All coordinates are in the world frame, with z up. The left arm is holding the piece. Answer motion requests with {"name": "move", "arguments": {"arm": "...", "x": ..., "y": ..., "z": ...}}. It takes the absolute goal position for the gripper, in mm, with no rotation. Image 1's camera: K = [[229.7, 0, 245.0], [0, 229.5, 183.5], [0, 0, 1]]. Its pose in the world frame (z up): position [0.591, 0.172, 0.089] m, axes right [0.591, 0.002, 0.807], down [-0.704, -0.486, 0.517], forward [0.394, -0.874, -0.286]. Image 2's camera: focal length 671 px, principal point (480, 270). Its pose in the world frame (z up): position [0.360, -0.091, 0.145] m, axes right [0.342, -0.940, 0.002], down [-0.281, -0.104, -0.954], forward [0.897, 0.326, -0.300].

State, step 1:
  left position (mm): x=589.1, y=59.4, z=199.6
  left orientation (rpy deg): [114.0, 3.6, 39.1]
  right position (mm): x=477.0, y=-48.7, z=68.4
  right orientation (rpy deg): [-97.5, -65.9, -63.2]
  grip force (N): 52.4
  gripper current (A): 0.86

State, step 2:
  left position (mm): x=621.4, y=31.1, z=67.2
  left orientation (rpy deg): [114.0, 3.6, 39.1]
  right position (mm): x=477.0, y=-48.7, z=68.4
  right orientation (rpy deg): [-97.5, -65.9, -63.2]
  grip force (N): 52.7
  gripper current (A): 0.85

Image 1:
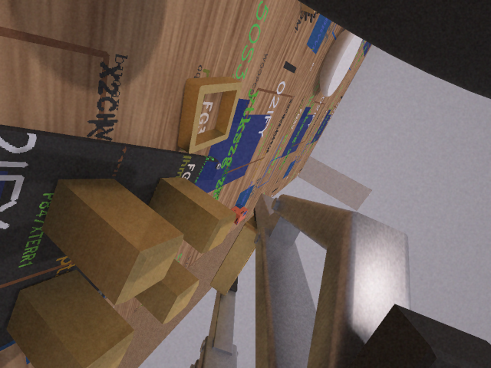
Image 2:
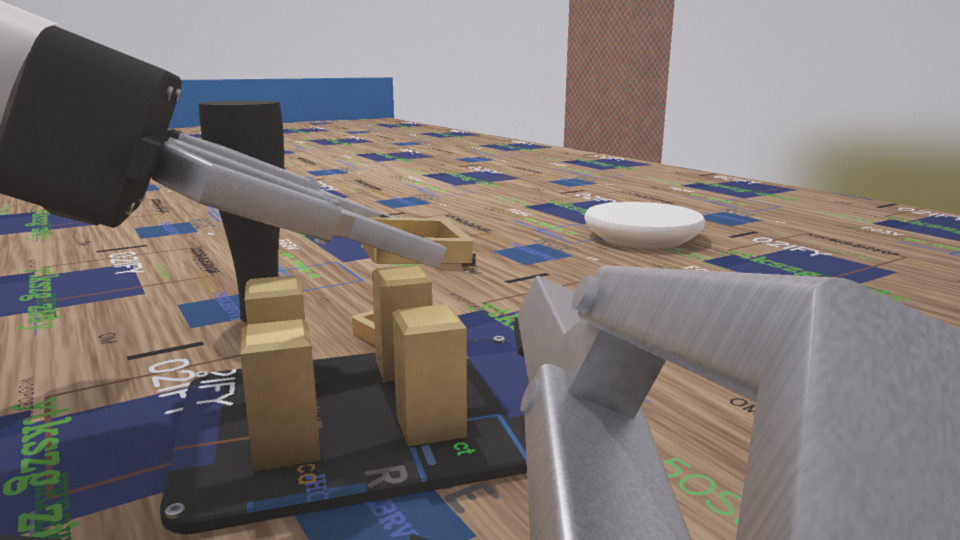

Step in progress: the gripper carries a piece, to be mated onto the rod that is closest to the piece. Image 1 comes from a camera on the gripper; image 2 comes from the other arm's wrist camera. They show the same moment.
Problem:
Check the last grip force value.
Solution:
52.7 N
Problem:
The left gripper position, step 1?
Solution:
x=589.1, y=59.4, z=199.6
